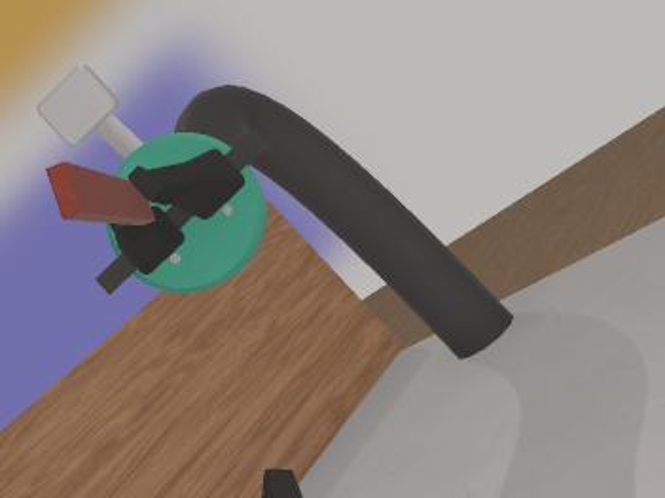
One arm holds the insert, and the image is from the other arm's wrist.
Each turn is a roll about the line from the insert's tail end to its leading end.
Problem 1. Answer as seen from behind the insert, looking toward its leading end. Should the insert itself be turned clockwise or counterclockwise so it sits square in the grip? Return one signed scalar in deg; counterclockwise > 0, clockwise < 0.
-23
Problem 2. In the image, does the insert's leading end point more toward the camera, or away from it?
toward
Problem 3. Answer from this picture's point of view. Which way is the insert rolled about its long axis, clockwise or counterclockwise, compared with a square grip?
clockwise
